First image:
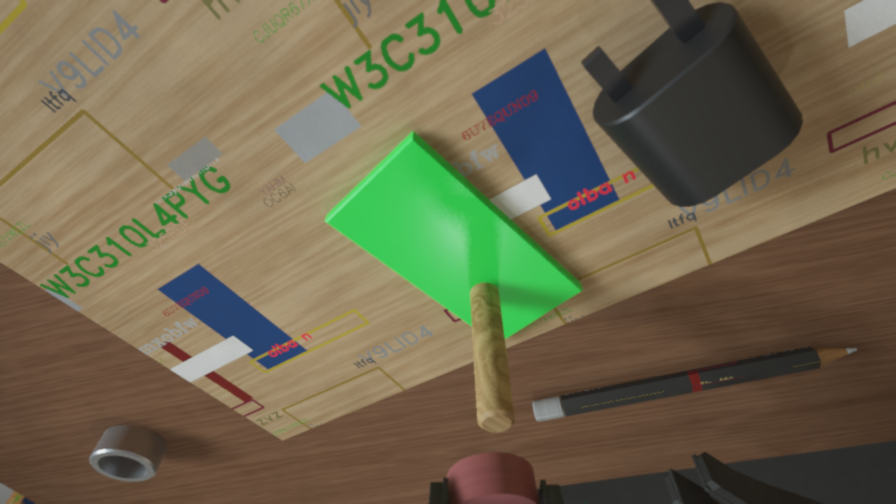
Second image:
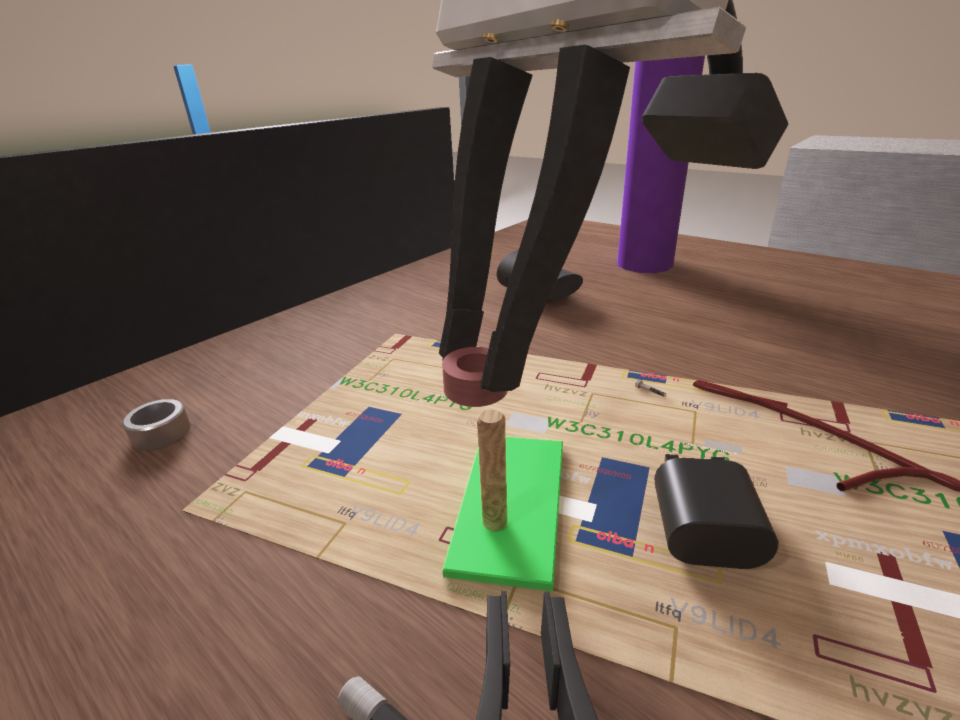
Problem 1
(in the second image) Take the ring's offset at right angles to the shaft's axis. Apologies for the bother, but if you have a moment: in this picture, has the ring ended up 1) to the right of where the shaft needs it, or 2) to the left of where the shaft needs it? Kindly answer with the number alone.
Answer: 2
